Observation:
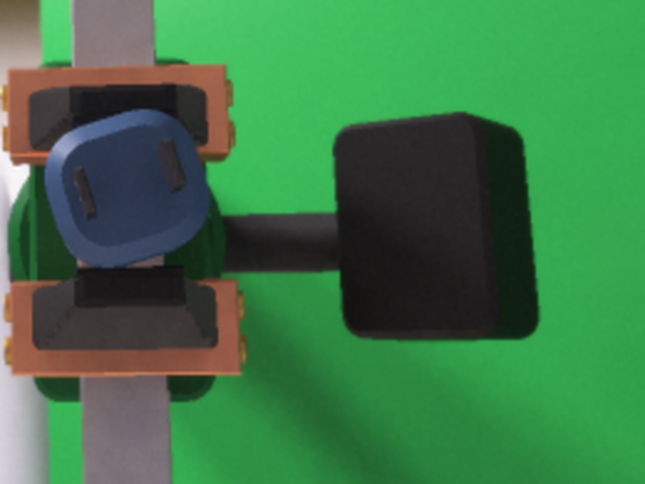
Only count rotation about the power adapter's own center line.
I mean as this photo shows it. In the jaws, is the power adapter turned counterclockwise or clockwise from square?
Counterclockwise

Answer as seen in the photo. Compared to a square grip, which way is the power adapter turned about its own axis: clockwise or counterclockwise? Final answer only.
Counterclockwise
